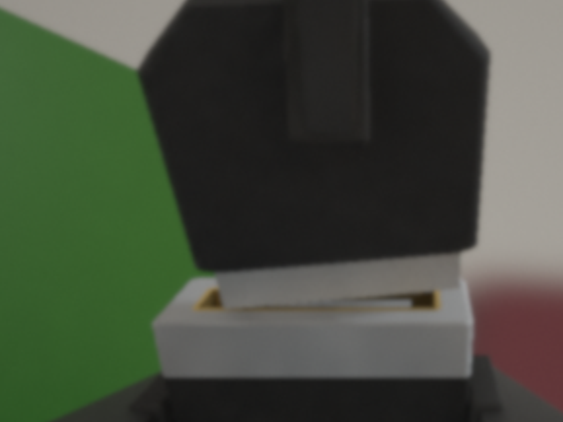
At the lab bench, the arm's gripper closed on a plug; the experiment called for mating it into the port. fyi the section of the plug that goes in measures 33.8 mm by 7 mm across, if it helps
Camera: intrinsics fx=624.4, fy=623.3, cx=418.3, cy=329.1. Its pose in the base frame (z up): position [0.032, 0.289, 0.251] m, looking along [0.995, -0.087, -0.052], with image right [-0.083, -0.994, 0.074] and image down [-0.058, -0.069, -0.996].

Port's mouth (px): (320, 298)
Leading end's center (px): (343, 285)
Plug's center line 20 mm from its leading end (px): (329, 160)
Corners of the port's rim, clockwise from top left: (212, 289), (434, 289), (435, 308), (197, 308)
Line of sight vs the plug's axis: 53°
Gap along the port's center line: 2 mm
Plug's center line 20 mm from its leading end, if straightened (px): (335, 146)
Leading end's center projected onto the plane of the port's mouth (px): (343, 298)

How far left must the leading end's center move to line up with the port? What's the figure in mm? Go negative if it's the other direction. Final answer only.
3

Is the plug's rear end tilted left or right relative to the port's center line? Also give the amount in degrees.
Left, 3°

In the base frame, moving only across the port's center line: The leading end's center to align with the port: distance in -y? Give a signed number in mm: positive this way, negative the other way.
-4

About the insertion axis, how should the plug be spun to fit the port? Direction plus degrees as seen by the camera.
CW 8°

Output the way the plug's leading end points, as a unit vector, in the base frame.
[0.62, -0.11, -0.78]

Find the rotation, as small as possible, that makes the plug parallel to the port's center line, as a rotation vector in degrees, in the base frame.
[2, 16, -1]

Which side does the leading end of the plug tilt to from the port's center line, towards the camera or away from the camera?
Away

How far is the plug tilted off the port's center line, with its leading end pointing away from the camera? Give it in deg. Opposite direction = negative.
16

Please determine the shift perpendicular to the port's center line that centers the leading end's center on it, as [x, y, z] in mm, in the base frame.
[0.2, 3.5, -0.3]

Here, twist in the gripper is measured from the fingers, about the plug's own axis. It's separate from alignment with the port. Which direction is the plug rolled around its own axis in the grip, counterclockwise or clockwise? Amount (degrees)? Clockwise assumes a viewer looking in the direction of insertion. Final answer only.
Clockwise, 1°
